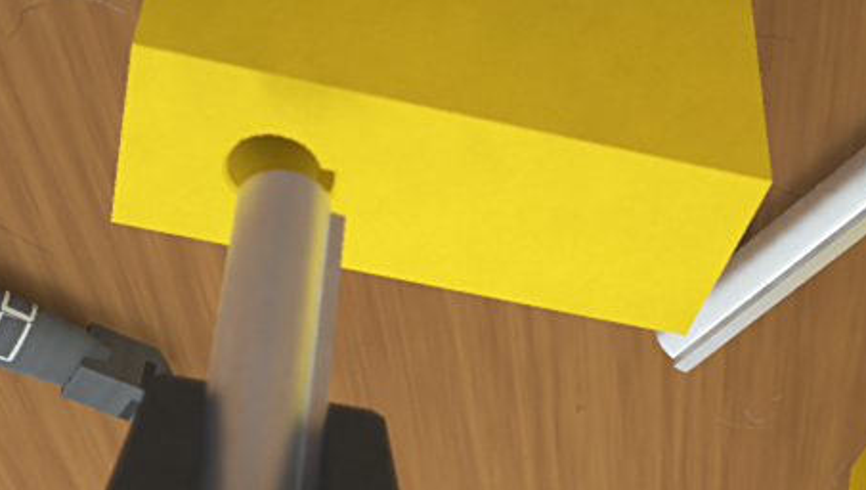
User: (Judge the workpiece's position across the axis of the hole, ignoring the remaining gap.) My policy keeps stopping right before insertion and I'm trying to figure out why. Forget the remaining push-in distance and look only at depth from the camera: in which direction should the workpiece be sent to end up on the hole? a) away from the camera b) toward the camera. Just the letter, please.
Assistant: a

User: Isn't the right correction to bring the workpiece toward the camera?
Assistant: No

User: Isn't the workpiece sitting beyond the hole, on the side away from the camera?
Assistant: No

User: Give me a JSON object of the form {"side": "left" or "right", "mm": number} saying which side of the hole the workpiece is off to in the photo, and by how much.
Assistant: {"side": "right", "mm": 1}

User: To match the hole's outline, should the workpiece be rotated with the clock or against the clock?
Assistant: against

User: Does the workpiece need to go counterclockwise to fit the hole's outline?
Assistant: Yes
